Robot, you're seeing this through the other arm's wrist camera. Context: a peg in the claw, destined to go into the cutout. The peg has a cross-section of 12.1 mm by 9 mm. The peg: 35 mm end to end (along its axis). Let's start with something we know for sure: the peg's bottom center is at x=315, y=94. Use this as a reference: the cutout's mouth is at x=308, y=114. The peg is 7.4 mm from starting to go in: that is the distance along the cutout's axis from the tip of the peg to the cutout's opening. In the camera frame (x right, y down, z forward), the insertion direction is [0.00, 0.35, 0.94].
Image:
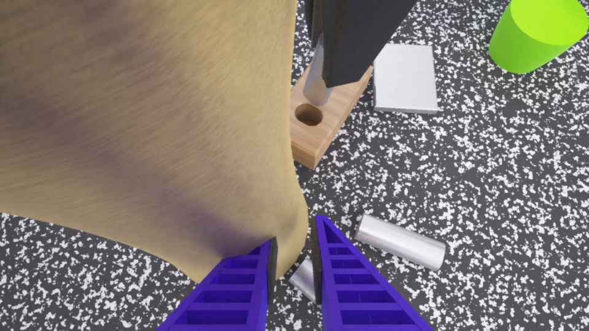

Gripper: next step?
Swing the peg's back end 8° left and 3° to the far side, pivoting on its bottom. Roll it 13° counterclockwise, as seen from its back end. Shift the peg 2.1 mm left and 5.7 mm to the near side. Then guide it straight in.
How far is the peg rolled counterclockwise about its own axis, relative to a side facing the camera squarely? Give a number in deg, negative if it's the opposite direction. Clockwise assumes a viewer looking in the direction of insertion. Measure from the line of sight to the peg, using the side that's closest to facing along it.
-24
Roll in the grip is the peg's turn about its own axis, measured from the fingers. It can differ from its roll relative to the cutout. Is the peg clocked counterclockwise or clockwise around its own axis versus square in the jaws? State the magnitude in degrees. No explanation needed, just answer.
31° counterclockwise
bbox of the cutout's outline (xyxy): [294, 102, 322, 125]
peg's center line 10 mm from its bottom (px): x=320, y=82
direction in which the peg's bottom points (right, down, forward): [-0.13, 0.28, 0.95]
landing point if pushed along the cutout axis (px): x=314, y=103
